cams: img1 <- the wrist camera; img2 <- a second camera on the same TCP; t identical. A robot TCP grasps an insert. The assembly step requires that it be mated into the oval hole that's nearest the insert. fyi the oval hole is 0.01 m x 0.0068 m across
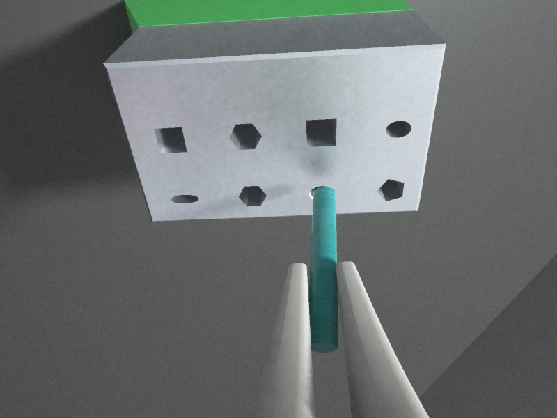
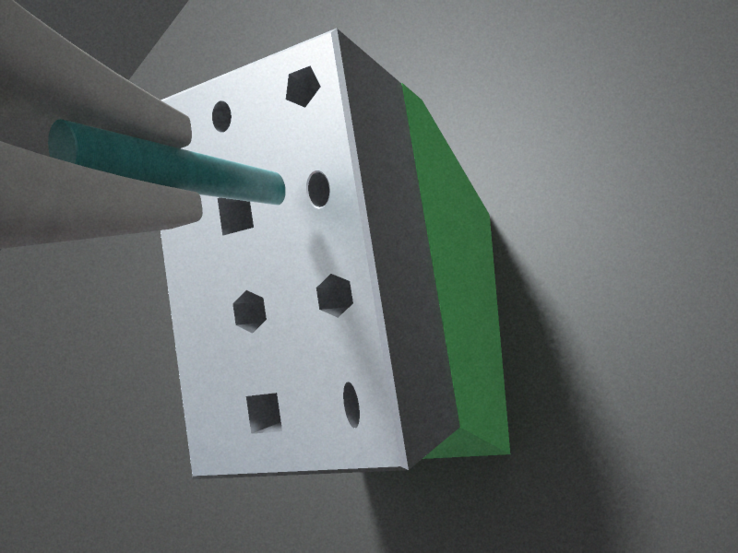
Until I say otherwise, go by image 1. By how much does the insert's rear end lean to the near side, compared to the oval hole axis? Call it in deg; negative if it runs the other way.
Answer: -4.5
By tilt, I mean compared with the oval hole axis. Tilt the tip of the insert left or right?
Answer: Left
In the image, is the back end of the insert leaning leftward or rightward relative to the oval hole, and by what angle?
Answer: Leftward, 5.0°
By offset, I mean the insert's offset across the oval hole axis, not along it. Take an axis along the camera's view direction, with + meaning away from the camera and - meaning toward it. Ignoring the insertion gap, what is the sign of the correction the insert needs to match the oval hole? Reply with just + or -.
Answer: +
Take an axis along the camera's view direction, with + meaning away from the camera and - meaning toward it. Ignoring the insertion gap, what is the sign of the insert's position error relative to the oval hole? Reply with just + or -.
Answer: -
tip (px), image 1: (324, 192)
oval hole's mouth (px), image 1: (321, 193)
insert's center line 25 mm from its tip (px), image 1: (323, 236)
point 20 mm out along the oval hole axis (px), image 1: (324, 222)
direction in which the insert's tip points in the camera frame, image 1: [0.09, -0.67, 0.74]
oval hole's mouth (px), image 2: (317, 189)
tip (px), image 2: (276, 188)
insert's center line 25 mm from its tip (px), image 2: (223, 178)
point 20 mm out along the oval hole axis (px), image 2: (277, 177)
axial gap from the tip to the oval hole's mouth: 10 mm
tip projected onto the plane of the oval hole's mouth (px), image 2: (295, 193)
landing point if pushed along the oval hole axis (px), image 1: (322, 179)
